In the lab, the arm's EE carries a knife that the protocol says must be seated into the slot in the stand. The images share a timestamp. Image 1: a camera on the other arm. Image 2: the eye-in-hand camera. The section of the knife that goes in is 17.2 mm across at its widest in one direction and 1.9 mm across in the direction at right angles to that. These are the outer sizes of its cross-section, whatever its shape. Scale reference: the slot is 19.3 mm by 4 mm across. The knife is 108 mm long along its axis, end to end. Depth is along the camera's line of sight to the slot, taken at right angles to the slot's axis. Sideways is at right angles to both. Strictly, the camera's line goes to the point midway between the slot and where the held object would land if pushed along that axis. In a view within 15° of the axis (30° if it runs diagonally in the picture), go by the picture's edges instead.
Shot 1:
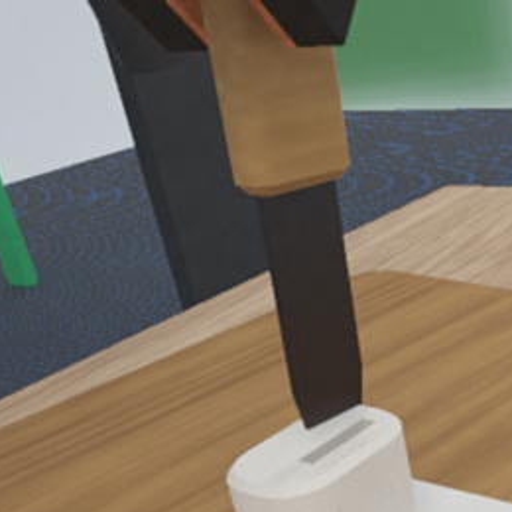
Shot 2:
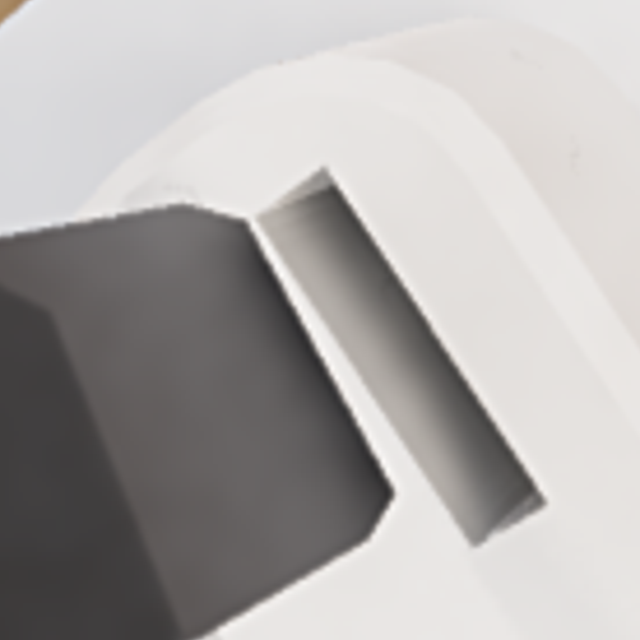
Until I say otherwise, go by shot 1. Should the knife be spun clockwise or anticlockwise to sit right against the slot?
anticlockwise
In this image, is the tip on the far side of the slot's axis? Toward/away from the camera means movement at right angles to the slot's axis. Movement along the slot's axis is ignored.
Yes
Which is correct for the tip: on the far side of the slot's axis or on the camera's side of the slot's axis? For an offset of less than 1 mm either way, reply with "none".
Far side
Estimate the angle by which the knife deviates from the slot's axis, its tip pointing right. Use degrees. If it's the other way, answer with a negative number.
-3
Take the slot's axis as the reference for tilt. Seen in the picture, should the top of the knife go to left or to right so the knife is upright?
left
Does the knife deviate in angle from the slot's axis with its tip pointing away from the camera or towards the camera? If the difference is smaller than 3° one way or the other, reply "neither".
neither
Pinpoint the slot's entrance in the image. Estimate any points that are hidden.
(338, 440)
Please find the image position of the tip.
(334, 416)
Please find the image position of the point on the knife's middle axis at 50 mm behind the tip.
(291, 158)
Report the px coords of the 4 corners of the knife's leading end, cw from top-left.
(305, 429), (358, 402), (362, 403), (308, 430)
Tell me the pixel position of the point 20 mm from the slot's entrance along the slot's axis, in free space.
(317, 347)
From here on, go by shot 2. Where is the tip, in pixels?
(313, 361)
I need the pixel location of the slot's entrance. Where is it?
(399, 359)
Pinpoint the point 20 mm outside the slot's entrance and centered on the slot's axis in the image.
(268, 443)
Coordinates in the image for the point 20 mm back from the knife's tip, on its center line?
(158, 419)
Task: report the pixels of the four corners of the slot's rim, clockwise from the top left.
(252, 217), (324, 164), (550, 505), (472, 549)
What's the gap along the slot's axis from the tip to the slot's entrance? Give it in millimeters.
4.0 mm
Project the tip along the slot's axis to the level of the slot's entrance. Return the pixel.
(338, 347)
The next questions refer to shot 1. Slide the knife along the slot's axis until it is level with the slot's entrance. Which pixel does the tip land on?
(338, 434)
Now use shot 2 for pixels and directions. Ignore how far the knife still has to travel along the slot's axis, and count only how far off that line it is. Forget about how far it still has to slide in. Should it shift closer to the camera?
Yes
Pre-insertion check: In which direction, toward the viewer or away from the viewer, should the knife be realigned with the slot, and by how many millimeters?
Toward the viewer, 2.1 mm
